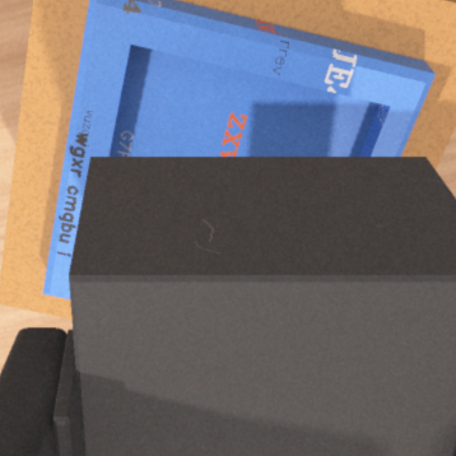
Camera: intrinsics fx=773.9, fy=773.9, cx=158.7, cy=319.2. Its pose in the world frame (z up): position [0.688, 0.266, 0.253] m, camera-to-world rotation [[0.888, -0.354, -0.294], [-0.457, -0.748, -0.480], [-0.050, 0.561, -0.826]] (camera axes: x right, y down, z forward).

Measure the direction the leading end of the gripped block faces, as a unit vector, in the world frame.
[-0.04, 0.03, -1.00]
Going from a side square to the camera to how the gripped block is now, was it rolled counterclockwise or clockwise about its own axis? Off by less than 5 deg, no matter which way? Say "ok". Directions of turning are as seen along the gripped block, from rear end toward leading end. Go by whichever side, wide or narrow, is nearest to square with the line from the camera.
clockwise
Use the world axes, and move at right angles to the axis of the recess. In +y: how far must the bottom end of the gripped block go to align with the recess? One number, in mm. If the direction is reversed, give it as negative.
+2.9
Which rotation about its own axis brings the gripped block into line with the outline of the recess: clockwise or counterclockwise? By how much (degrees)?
12 deg clockwise
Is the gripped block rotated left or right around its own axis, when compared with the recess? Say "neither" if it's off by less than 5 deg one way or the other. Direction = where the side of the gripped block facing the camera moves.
left
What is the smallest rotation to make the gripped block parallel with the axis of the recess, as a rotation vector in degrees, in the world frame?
[-2, -2, 0]
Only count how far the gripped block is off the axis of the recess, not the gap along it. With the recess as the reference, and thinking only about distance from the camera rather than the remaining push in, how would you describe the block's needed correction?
Closer to the camera
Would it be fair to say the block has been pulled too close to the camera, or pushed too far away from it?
pushed
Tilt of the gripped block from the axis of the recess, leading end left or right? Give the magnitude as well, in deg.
3 deg left
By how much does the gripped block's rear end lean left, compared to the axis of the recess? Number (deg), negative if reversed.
-3
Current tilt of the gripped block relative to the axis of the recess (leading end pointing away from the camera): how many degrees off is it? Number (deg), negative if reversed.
-1
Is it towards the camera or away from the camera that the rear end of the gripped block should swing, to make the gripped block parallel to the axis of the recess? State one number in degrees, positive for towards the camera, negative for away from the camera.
+1
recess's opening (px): (226, 195)
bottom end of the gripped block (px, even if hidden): (247, 295)
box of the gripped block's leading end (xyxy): [94, 158, 420, 406]
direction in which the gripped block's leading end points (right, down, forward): [0.00, -0.57, 0.82]
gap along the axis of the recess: 41.9 mm
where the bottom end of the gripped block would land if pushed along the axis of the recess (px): (239, 202)
